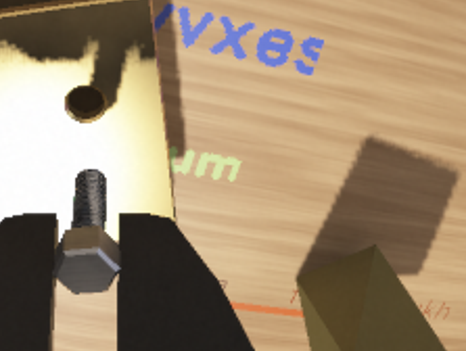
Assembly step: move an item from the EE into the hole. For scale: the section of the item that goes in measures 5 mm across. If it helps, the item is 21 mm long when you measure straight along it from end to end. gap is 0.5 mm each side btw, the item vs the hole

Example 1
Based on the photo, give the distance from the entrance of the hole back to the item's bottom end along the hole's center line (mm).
11.3 mm

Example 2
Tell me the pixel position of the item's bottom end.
[90, 180]

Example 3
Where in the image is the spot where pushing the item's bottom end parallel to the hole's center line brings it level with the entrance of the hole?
[92, 142]

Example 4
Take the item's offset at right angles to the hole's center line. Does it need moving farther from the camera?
No.

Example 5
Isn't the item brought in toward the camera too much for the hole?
No

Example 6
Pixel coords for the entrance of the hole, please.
[85, 104]

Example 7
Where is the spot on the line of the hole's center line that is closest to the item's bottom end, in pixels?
[83, 139]

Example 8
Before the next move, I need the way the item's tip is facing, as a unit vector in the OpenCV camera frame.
[0.00, -0.51, 0.86]

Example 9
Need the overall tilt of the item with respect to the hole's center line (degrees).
1 deg
